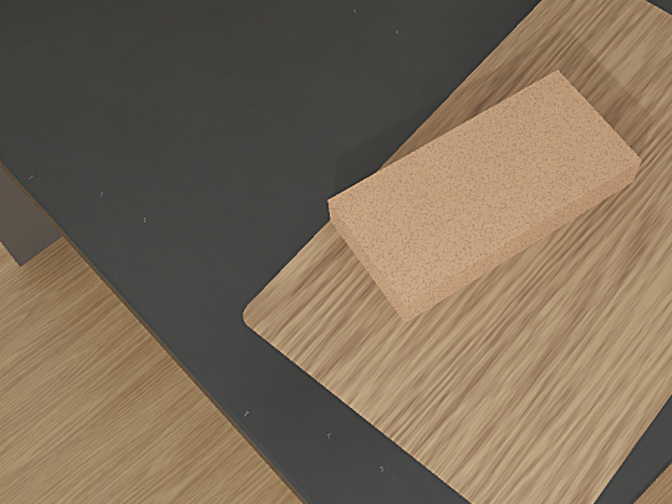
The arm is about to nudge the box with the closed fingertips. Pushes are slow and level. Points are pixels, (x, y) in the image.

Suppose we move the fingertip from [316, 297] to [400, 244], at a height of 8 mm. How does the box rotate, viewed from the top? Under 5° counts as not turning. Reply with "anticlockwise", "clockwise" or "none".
none
